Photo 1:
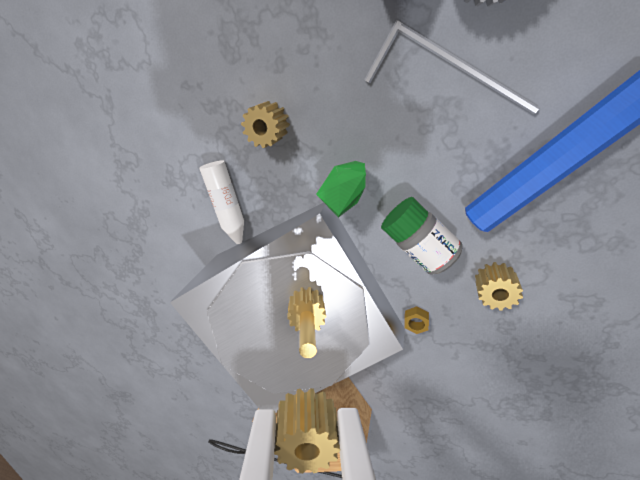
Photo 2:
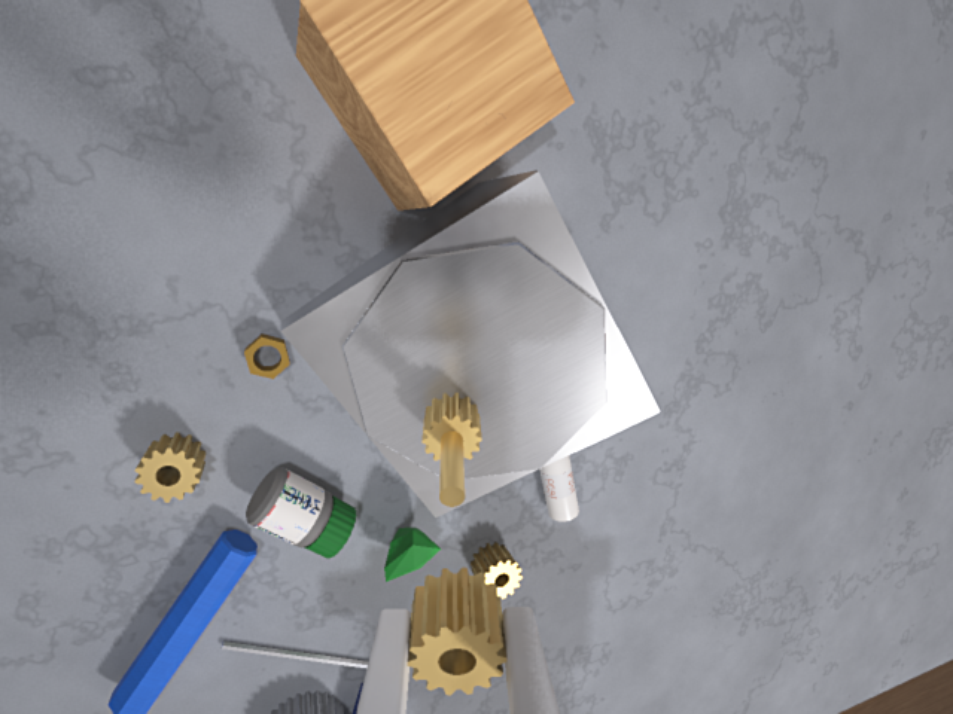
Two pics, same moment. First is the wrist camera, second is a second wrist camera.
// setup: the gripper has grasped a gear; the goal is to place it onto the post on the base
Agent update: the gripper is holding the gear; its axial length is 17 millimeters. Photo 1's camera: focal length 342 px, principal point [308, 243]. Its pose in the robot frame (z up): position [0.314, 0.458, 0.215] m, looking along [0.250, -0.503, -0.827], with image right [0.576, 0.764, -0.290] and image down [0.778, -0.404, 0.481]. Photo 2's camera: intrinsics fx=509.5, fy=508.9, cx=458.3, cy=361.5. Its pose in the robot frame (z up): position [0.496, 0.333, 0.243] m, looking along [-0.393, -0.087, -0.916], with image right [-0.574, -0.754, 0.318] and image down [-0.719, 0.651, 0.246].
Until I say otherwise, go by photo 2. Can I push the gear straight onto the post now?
No. Tilt the gear's rear end 4 degrees away from the camera, pivoting on its leading end. Move the gear 1 mm left and 1 mm toward the camera. Then push it straight on.
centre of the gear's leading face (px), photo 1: [306, 410]
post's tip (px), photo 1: [307, 351]
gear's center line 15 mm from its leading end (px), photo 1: [307, 445]
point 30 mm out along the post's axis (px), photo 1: [308, 395]
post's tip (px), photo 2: [452, 496]
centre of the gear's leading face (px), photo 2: [456, 600]
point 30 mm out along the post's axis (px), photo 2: [452, 570]
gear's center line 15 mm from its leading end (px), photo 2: [457, 652]
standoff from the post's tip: 39 mm
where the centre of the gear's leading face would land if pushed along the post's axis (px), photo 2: [455, 499]
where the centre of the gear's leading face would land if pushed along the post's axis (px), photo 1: [305, 349]
